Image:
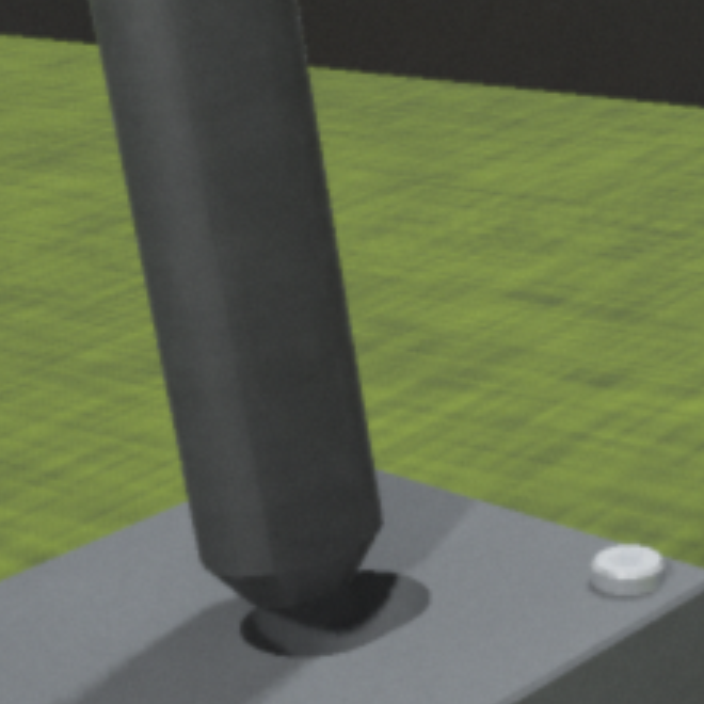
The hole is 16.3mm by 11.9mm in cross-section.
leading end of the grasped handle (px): (300, 584)
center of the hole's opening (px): (336, 612)
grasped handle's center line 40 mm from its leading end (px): (211, 90)
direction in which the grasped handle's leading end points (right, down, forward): [0.14, 0.93, 0.33]
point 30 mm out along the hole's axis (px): (306, 244)
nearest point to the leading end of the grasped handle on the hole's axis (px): (335, 597)
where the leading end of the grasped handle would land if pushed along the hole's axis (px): (301, 599)
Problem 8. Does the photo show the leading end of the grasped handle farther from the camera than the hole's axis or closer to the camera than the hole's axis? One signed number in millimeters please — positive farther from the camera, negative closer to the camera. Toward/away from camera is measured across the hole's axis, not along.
2.9
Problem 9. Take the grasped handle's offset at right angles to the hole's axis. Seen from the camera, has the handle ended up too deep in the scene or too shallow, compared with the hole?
Too deep
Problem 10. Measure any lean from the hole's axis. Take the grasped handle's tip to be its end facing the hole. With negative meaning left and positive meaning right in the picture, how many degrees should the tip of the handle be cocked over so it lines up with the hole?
-5°
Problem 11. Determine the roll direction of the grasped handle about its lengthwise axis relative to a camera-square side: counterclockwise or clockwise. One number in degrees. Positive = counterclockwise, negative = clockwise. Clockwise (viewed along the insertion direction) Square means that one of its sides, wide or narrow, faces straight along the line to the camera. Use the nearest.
22
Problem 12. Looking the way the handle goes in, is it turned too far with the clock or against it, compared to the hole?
With it
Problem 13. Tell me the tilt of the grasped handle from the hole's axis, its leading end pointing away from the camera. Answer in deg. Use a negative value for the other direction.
-1
